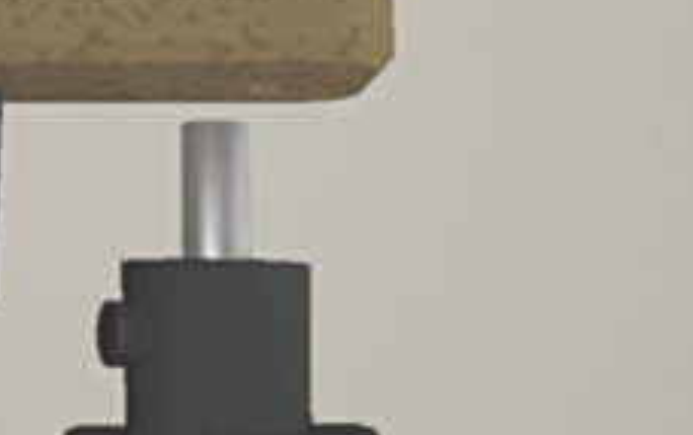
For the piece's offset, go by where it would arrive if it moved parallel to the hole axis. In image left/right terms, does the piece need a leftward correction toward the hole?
No
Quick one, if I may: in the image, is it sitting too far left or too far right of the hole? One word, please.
left
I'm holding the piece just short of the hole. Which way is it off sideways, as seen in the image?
Left.
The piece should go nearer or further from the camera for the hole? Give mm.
Nearer, 8 mm.
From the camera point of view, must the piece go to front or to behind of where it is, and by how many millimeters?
To front, 8 mm
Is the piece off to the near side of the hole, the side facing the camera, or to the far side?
far
